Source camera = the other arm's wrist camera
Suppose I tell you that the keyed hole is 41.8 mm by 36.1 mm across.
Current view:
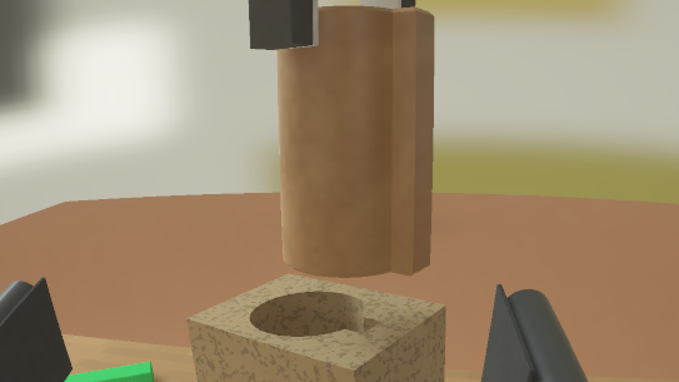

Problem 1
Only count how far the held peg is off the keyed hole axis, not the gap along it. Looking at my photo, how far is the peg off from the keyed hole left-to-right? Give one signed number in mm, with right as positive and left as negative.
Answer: +12.5 mm

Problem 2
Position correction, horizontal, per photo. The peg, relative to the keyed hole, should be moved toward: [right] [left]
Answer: Left

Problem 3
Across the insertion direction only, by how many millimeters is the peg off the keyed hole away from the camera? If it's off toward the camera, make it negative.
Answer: -9.0 mm

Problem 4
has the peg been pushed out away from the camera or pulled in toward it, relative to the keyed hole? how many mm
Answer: pulled in toward the camera, 9.0 mm

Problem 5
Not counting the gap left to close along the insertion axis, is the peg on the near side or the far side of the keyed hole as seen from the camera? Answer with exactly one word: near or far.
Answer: near

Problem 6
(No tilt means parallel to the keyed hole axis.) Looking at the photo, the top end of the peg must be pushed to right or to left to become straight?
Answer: left

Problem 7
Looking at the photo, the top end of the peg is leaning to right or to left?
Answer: right

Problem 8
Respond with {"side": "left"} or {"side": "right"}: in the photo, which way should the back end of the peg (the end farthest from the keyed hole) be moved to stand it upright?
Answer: {"side": "left"}
